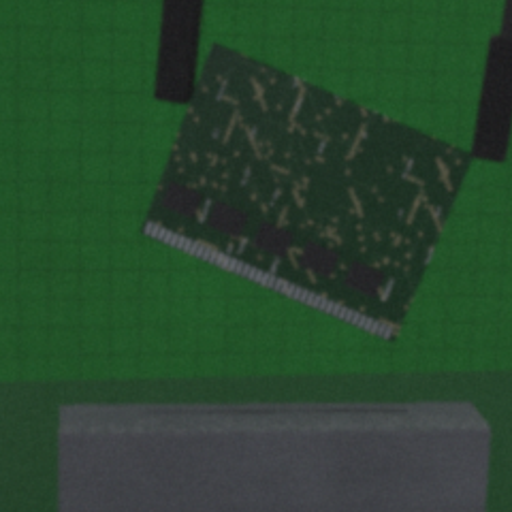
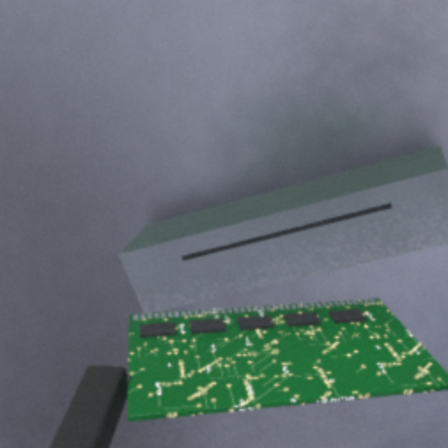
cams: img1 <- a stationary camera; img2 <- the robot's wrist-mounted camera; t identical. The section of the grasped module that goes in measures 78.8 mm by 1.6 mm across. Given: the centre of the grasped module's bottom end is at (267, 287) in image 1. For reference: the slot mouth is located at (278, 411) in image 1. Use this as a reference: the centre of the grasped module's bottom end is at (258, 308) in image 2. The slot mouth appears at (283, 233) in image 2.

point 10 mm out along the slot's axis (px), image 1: (279, 378)
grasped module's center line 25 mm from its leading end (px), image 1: (299, 207)
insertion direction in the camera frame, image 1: [-0.06, 0.96, 0.26]
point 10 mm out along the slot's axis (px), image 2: (279, 242)
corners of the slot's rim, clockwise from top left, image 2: (185, 255), (386, 203), (388, 209), (186, 260)
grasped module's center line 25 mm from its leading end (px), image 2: (274, 342)
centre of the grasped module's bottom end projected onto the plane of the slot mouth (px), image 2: (276, 260)
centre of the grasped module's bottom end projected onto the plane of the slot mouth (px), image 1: (262, 421)

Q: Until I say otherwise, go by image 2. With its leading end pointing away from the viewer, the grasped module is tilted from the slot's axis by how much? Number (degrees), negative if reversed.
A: 10

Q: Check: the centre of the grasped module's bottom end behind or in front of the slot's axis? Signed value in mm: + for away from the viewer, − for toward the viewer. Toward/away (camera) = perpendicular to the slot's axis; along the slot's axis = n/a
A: 10.9

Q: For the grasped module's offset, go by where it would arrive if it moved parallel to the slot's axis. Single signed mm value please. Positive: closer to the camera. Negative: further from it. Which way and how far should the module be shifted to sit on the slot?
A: 10.9

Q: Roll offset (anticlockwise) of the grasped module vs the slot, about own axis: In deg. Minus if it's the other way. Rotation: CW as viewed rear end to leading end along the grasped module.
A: -18

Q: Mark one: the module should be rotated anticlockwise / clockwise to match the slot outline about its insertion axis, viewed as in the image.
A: anticlockwise

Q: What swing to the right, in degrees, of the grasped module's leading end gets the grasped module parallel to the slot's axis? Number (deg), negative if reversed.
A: 17

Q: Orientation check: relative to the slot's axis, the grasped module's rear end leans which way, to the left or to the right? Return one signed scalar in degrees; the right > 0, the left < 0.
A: 17
